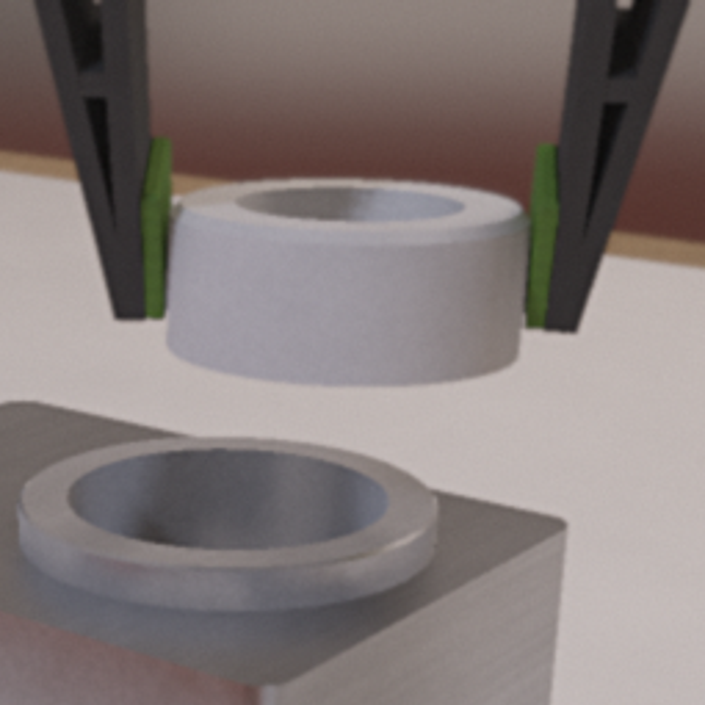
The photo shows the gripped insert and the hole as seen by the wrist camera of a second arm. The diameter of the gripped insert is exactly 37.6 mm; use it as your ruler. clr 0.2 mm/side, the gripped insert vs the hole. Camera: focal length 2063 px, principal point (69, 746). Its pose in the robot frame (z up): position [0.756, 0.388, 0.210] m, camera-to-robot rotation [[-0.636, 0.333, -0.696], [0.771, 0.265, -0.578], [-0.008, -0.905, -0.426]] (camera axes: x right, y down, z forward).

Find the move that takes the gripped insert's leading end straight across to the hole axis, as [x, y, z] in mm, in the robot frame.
[-4.4, -17.5, 0.0]
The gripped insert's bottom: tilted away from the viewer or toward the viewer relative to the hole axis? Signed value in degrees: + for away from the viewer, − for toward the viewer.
-2
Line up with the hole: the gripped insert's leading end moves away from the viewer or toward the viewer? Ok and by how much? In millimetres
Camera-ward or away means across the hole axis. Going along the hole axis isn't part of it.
13.3 mm away
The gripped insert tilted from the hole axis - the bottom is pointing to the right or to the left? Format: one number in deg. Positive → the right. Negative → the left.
0
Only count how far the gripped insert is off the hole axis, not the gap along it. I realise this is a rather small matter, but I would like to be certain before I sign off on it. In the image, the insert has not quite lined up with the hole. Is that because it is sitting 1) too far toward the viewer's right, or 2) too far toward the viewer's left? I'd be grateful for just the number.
1
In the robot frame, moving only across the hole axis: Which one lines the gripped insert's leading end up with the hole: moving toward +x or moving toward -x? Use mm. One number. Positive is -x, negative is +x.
+4.4
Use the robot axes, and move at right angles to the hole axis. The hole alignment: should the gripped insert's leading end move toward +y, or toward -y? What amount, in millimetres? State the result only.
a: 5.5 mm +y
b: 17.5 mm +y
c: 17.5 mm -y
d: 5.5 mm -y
c
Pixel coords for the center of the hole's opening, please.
(227, 495)
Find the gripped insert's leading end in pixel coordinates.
(341, 346)
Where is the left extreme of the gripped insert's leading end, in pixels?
(166, 342)
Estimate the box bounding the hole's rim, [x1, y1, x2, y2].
[66, 448, 388, 550]
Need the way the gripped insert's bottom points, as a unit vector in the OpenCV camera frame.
[0.00, 0.92, 0.39]
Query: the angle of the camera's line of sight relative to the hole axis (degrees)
72
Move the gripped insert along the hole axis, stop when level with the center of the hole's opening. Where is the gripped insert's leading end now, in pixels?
(332, 536)
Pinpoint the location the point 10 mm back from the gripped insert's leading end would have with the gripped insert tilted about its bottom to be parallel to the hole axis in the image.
(345, 253)
